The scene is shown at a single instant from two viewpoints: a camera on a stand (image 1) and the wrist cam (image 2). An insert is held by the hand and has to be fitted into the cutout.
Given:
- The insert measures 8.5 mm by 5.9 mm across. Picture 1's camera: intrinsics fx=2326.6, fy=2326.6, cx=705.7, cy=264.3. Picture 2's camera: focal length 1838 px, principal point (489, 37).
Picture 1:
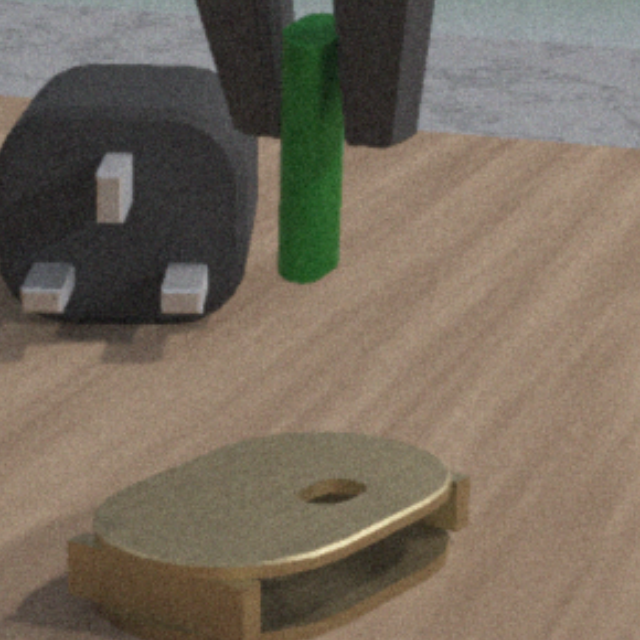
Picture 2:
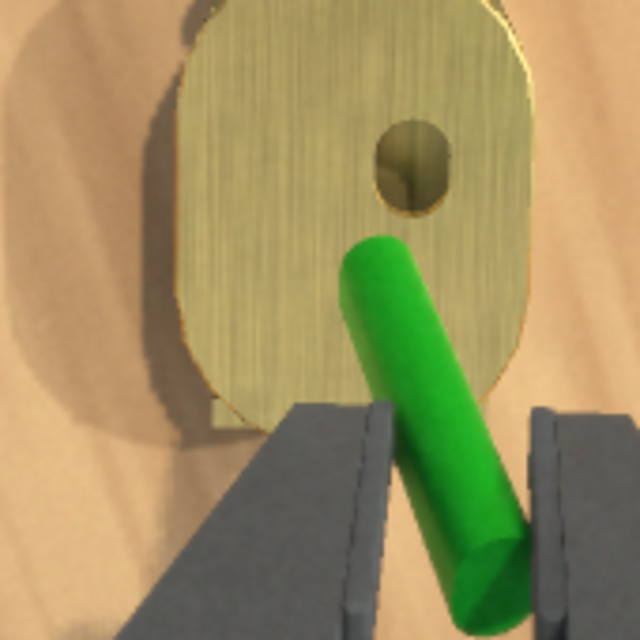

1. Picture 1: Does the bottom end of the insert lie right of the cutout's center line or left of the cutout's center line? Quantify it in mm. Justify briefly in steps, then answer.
Leading end at (308, 265), cutout at (332, 491)
Gap along the axis ≈ 29.1 mm
Pushed straight in, it lands at (307, 486)
Its miss has a component of 24.3 px left
Scale that way ≈ 8.02 px/mm
Offset = 24.3 / 8.02 = 3.0 mm
=> left, 3.0 mm
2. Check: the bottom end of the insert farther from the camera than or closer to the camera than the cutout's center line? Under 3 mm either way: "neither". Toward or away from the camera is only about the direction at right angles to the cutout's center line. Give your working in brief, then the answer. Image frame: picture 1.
Picture 1: leading end at (308, 265), cutout at (332, 491)
Picture 2: leading end at (375, 280), cutout at (412, 169)
Let g be the gap along the axis, d the offset away from picture 1's camera, and s the offset to the right in picture 1
s ≈ -3.0 mm
In picture 1 it looks 27.8 mm out along the axis: 0.94 g + 0.35 d = 27.8
In picture 2 it looks 8.5 mm out along the axis: 0.29 g - 0.81 d - 0.51 s = 8.5
Solving: g = 28.9 mm, d = 1.8 mm
=> neither
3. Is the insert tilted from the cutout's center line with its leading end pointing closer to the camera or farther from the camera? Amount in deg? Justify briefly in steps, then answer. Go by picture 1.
If it were straight, the insert would be seen about 75° from end-on
It's seen about 54° from end-on
Its rear end leans 75 - 54 = 21° closer to the camera, so its leading end points farther from the camera
=> farther, 21°
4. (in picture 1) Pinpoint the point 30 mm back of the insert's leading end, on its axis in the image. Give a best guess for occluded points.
(315, 56)
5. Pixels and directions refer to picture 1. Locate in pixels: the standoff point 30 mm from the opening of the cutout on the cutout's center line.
(333, 261)
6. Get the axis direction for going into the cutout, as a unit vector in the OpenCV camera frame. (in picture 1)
[-0.05, 0.97, 0.26]
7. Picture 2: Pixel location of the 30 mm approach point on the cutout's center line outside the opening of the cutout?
(419, 279)
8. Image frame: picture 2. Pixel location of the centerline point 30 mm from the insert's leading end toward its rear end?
(481, 549)
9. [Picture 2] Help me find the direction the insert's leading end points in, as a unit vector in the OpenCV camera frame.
[-0.28, -0.47, 0.84]
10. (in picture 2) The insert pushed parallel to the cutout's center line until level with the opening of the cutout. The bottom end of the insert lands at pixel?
(376, 173)
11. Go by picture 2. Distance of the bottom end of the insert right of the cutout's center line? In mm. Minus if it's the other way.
-3.5
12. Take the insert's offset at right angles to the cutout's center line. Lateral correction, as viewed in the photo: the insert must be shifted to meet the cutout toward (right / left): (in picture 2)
Right
